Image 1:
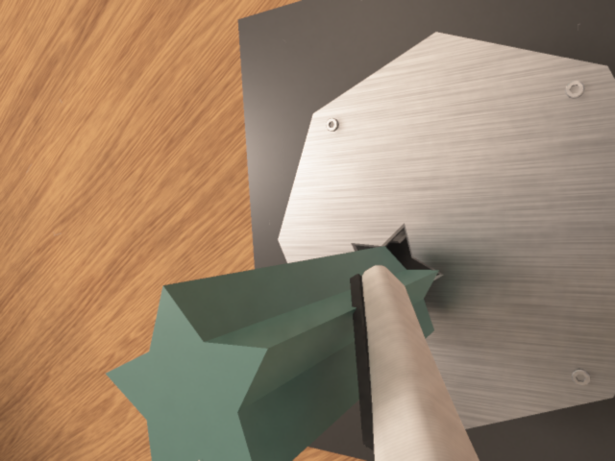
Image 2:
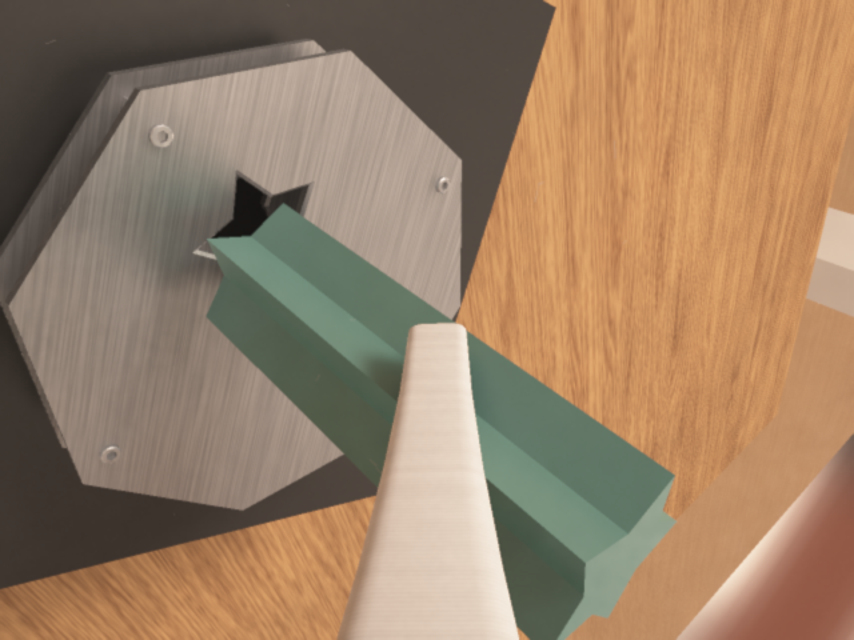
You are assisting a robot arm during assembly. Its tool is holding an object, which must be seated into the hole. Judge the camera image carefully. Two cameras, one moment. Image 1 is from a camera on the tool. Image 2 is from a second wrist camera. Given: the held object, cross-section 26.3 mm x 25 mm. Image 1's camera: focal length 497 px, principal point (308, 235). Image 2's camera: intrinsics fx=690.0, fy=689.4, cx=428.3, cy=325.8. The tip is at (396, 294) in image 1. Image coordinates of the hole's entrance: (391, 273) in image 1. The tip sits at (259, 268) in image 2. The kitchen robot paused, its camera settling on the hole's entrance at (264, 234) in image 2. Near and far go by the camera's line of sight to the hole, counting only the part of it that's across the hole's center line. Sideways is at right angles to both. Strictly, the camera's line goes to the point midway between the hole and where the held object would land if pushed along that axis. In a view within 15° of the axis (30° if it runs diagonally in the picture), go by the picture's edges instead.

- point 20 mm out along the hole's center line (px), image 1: (362, 285)
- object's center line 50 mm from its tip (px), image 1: (316, 333)
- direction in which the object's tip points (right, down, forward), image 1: [0.45, -0.04, 0.89]
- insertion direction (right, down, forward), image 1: [0.51, -0.09, 0.86]
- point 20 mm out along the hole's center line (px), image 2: (316, 270)
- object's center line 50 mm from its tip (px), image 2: (427, 407)
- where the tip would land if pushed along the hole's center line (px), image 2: (240, 253)
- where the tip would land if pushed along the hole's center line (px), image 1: (406, 289)
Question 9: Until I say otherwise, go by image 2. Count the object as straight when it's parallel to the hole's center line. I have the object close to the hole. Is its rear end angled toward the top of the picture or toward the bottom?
Bottom
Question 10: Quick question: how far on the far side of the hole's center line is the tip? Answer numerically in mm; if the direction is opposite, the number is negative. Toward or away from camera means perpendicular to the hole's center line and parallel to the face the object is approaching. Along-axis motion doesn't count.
-1.9
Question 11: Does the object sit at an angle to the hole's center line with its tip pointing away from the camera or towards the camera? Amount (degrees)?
towards, 4°
